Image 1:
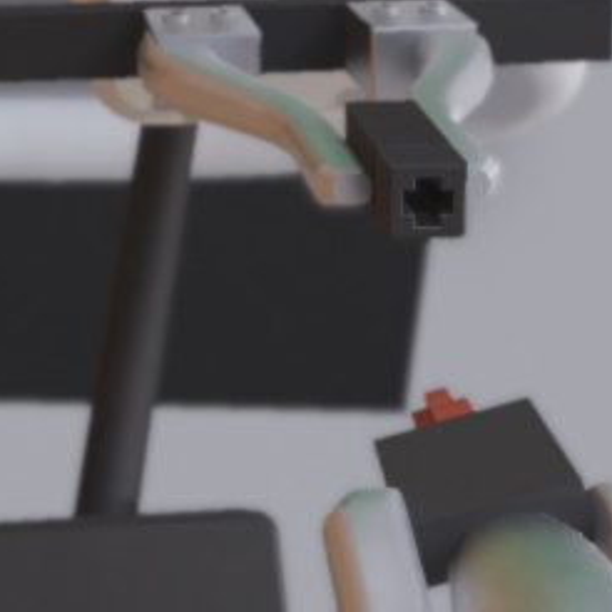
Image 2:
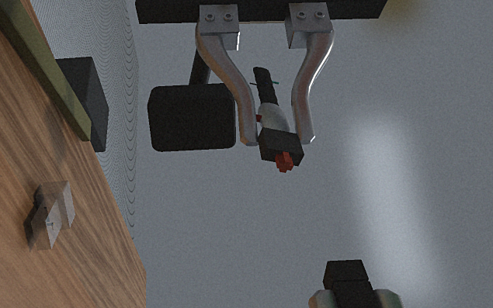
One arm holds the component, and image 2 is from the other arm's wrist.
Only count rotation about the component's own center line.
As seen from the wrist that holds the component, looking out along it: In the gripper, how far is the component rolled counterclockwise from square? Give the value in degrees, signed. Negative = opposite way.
16

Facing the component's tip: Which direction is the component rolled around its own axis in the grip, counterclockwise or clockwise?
clockwise

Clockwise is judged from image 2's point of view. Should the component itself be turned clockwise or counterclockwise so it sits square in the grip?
counterclockwise
